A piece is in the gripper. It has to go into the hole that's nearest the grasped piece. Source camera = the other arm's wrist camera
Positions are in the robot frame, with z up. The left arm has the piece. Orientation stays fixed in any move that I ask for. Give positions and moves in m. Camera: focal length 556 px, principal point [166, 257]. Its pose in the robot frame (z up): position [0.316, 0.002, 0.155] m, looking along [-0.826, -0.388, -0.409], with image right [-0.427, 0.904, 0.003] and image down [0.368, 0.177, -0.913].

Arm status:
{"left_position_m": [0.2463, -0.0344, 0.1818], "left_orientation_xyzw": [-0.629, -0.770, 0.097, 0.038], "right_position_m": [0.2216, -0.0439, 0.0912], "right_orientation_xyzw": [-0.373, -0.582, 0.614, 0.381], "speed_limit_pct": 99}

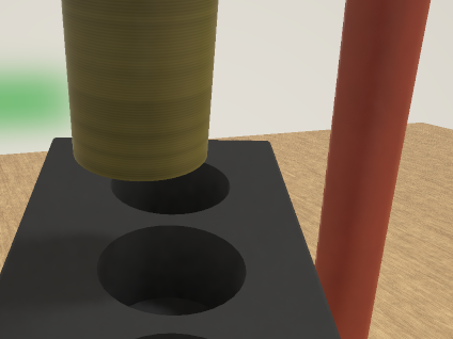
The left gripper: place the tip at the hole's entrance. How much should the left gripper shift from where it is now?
[-0.0052, 0.0033, -0.0222]
